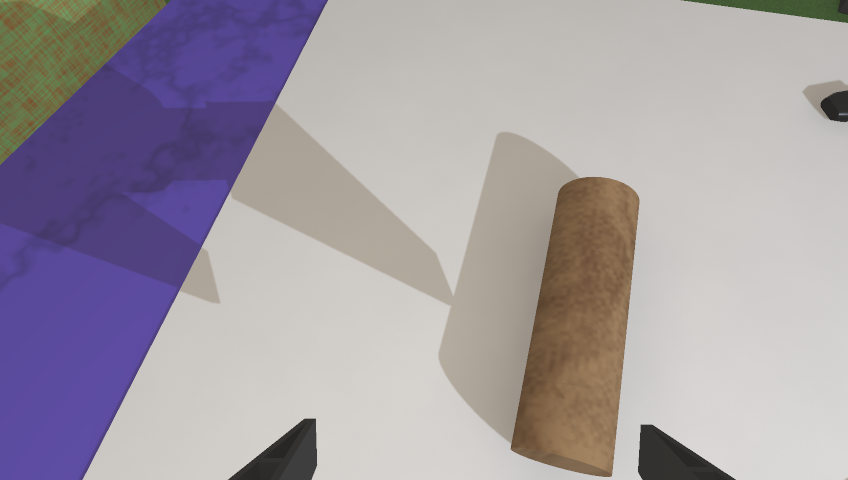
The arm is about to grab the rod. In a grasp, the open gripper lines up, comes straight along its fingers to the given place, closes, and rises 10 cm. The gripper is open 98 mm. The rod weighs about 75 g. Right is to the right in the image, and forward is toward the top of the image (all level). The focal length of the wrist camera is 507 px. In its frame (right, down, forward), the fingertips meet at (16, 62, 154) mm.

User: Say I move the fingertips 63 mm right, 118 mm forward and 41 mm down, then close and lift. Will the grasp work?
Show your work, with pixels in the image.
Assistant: Open fingertips: (489, 189) and (695, 189)
Their height above the table: 17 mm
Way in: clear.
The fingers overlap it by 29 mm from their tips.
Width at the pads: 37 mm
Once gripped, the pads press on it about 15° from head-on.
Weight: about 75 g
Center of mass: (580, 315)
The pads can hold that.
Answer: Yes.
